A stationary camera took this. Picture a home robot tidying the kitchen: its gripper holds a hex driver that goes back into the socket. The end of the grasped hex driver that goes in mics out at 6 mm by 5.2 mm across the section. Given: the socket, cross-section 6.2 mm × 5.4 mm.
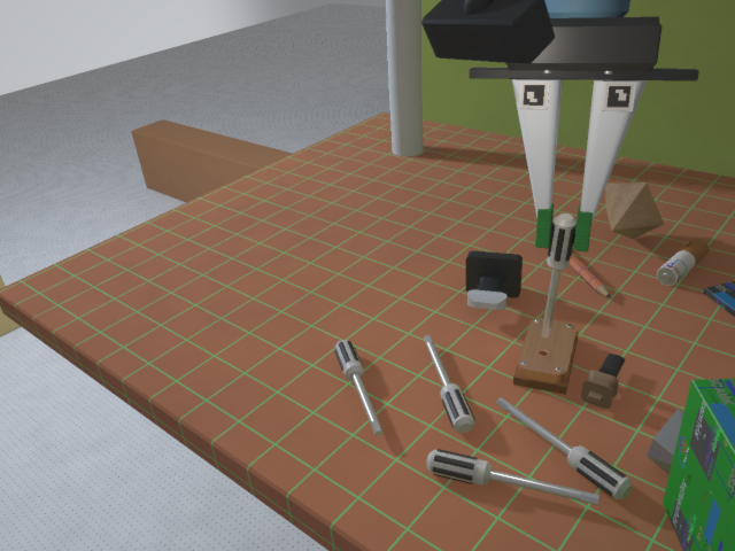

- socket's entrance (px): [543, 352]
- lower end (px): [545, 335]
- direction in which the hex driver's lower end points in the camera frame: [0.03, 0.80, 0.59]
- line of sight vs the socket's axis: 52°
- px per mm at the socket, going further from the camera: 0.8
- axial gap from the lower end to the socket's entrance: 9.4 mm
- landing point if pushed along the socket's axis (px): [544, 345]
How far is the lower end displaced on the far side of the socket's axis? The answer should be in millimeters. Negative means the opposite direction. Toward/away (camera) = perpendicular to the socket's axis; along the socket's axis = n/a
8.3
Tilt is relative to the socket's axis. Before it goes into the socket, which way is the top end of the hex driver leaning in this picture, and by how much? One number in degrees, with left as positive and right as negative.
-4°
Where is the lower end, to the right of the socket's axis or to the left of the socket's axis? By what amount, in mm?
0.5 mm right
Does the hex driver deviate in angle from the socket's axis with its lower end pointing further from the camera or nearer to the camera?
further
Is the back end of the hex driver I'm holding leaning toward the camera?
Yes.
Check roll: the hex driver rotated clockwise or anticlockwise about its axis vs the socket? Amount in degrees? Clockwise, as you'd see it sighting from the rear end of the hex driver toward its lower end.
Hard to tell from this view: somewhere between 47° clockwise and 7° anticlockwise. I'd look again from closer, or from another side.
